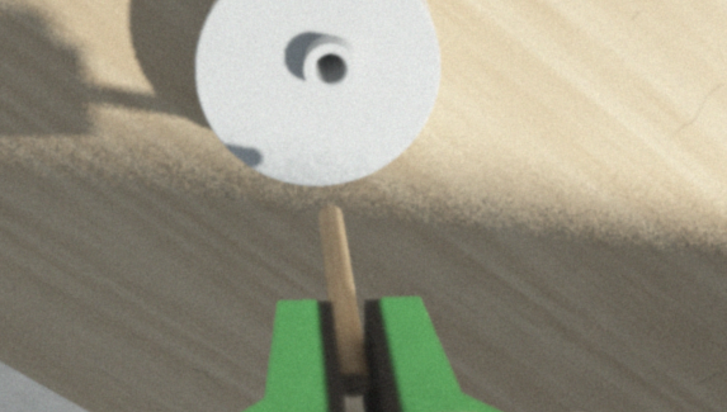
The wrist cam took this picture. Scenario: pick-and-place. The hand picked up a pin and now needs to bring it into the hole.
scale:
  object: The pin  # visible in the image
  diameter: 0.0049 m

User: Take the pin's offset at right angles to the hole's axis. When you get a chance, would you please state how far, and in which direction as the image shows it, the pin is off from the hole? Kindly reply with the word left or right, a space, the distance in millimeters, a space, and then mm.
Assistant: right 1.5 mm
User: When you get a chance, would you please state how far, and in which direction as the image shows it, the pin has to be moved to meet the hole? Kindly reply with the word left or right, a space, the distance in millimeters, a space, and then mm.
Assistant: left 1.5 mm
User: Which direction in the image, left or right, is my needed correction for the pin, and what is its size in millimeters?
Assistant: Left, 1.5 mm
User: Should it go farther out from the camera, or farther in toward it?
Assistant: Farther in toward the camera, 25.4 mm.
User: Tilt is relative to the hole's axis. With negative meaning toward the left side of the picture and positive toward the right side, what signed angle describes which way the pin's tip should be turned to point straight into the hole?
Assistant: +5°
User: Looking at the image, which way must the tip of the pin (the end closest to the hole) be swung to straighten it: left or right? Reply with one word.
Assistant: right
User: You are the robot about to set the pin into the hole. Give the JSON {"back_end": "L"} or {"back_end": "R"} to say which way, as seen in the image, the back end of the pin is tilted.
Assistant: {"back_end": "R"}
